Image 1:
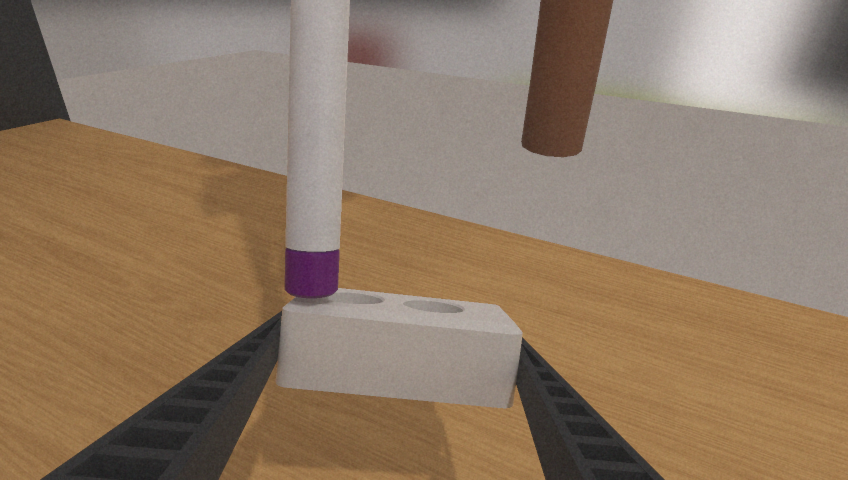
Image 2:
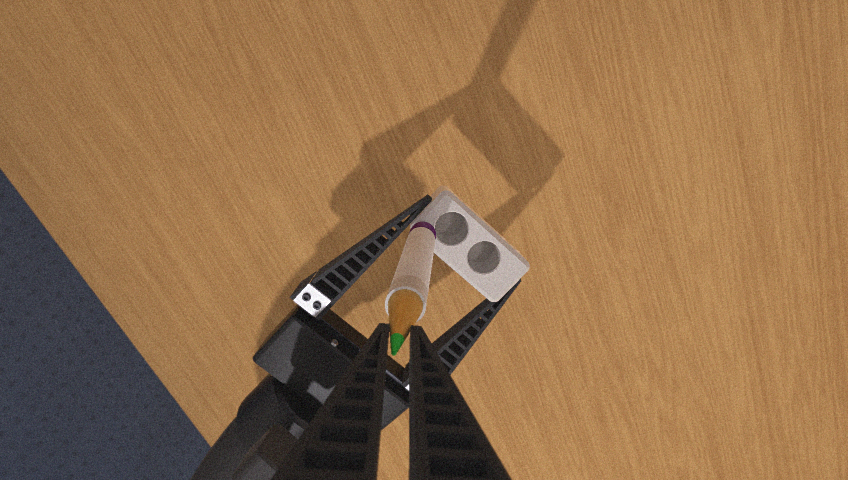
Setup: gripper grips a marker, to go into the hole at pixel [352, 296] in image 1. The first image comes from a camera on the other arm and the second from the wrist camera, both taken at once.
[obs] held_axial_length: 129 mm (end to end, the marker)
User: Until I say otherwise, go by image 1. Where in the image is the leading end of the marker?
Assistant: (311, 291)

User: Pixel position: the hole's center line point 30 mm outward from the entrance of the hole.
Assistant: (362, 199)

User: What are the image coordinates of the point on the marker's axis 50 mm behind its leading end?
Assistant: (317, 107)

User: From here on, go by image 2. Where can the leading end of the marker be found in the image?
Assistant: (422, 234)

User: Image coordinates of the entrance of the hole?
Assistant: (451, 228)

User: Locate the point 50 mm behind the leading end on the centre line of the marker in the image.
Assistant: (415, 263)

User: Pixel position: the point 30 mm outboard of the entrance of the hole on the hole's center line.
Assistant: (457, 242)

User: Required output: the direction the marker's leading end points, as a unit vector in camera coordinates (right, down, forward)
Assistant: [0.06, -0.27, 0.96]

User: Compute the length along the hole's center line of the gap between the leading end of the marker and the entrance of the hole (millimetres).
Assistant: 2.6 mm

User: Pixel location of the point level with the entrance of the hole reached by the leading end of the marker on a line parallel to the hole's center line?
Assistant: (422, 232)

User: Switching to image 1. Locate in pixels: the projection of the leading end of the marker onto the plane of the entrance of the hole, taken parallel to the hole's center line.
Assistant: (310, 301)

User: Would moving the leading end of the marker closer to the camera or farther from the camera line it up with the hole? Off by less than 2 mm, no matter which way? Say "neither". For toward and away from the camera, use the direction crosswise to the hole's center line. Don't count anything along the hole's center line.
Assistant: Farther

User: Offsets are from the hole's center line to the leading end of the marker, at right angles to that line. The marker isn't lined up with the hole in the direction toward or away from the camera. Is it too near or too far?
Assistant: Too near

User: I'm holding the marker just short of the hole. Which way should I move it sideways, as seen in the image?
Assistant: Right.

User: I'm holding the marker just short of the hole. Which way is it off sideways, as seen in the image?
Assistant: Left.

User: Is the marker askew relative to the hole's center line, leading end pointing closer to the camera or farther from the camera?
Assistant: Farther

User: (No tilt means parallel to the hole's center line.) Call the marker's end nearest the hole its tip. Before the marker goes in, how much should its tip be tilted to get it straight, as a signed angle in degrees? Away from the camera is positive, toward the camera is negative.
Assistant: -5°

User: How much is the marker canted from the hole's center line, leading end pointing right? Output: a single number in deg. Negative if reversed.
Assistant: +3

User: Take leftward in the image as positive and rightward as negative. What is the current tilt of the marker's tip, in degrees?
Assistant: -3°
